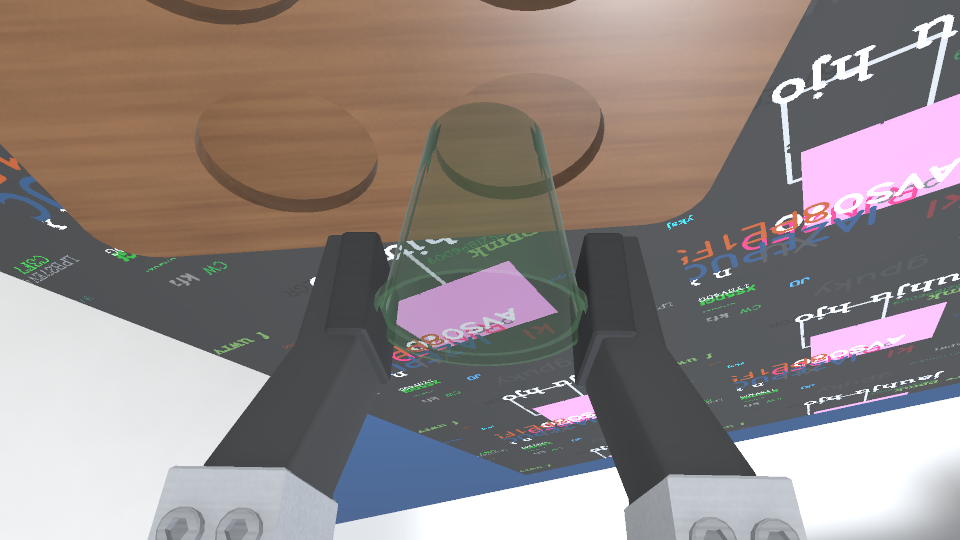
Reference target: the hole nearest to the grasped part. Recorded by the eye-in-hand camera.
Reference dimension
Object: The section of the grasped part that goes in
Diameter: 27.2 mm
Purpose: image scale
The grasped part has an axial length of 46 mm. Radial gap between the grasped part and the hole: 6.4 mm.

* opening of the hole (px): x=519, y=144
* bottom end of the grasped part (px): x=485, y=147
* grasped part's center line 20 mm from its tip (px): x=483, y=217
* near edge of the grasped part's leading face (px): x=476, y=102
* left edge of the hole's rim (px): x=437, y=158
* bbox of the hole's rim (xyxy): [435, 73, 604, 199]
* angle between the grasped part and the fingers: 0 deg
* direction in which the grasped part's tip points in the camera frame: [0.02, -0.85, 0.52]
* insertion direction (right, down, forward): [-0.09, -0.84, 0.54]
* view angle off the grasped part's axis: 46 deg
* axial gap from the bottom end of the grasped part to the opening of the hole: 2 mm
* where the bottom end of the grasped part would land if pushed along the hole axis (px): x=484, y=141
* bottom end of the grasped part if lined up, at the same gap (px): x=521, y=150
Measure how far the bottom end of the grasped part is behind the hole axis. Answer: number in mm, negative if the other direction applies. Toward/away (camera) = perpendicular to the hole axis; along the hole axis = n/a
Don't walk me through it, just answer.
-3
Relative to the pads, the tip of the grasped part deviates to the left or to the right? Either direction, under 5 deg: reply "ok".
ok
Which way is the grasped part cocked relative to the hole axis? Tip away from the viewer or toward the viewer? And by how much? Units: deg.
1 deg toward
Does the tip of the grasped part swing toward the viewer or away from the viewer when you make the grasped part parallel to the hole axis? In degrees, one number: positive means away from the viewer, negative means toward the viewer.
1
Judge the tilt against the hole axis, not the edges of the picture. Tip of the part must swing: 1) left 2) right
1
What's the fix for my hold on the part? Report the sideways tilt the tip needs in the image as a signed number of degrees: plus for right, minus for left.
-7°
